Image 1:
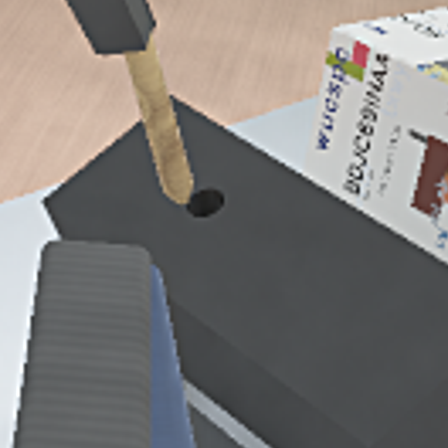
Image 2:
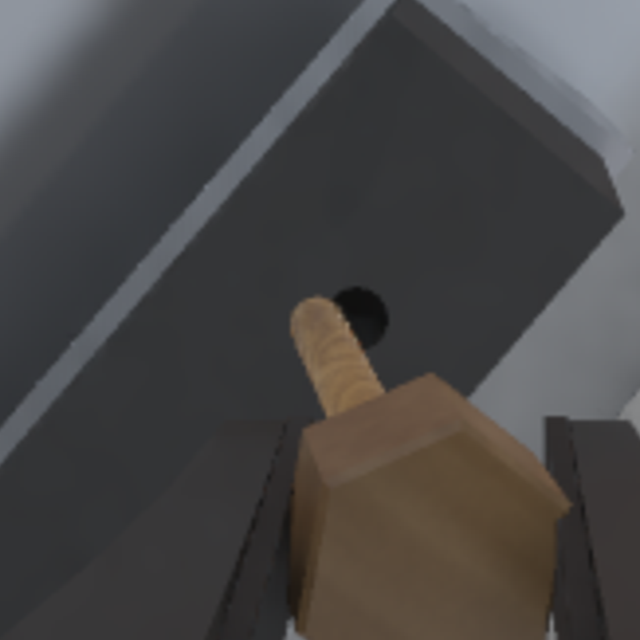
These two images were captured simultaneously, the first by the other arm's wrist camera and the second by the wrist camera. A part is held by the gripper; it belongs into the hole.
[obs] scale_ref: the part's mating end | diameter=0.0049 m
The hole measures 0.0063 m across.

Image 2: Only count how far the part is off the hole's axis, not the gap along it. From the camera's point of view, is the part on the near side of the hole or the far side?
The near side.
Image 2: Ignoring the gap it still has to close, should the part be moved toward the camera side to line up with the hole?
No
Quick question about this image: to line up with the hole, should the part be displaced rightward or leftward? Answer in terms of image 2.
It should be displaced rightward.
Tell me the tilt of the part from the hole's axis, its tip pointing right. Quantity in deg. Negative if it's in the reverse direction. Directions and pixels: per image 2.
-13
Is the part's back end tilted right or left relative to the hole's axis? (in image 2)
right
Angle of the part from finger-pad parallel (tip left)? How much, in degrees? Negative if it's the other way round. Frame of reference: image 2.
14
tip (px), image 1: (182, 201)
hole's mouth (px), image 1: (205, 202)
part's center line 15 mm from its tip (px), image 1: (159, 120)
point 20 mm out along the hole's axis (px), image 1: (170, 115)
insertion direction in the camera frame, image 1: [0.35, 0.65, 0.68]
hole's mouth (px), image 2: (356, 319)
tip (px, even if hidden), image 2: (312, 314)
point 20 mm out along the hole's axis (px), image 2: (339, 387)
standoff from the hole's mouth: 4.9 mm
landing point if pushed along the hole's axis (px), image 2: (317, 300)
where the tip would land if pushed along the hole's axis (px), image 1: (190, 221)
